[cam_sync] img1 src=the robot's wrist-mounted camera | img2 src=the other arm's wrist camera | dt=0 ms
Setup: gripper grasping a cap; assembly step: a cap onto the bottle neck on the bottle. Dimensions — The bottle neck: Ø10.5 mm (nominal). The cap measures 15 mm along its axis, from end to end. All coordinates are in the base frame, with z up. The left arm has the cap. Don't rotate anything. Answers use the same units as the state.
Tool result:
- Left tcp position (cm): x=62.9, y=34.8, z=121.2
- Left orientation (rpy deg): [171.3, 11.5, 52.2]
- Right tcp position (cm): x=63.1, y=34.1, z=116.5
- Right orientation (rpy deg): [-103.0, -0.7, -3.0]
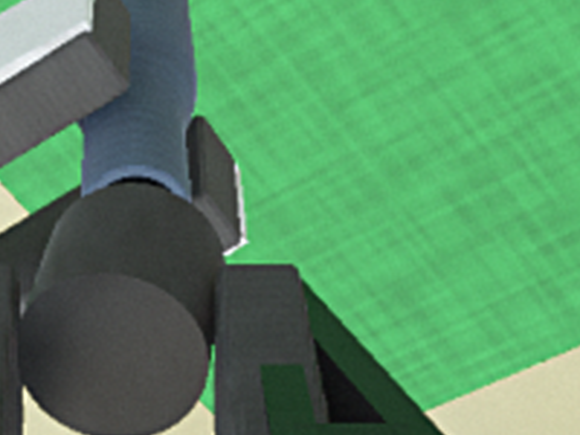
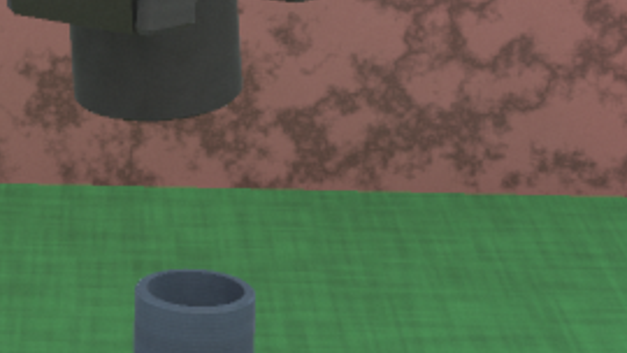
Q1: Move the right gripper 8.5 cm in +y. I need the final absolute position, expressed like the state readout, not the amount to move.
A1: x=63.1, y=42.6, z=116.5
